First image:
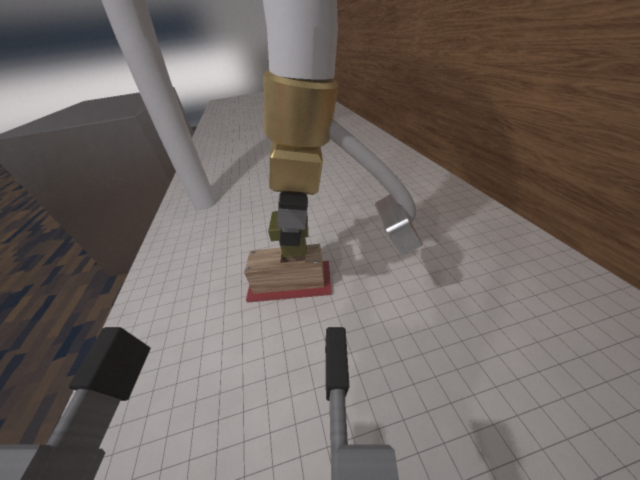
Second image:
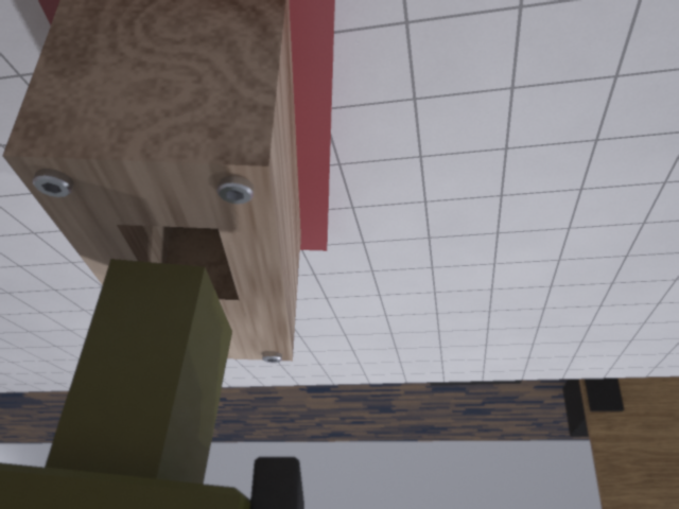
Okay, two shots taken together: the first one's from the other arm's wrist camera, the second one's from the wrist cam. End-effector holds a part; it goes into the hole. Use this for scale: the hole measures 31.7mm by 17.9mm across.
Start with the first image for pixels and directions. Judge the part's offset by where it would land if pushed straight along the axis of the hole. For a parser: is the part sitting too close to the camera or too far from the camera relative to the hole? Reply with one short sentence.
It is too close to the camera.

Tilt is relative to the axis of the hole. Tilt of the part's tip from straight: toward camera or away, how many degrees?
Toward, 4°

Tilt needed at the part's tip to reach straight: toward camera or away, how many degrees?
Away, 4°

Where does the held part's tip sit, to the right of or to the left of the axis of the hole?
right
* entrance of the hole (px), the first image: (293, 256)
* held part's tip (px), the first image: (295, 251)
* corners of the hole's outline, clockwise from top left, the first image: (281, 253), (305, 250), (305, 260), (280, 262)
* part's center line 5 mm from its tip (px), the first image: (294, 248)
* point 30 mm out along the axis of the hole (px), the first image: (288, 238)
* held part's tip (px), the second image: (178, 299)
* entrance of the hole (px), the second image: (185, 267)
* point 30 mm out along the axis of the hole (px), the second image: (159, 419)
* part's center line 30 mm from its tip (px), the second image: (137, 467)
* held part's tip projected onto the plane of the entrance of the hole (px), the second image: (185, 257)
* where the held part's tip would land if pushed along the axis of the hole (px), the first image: (296, 256)
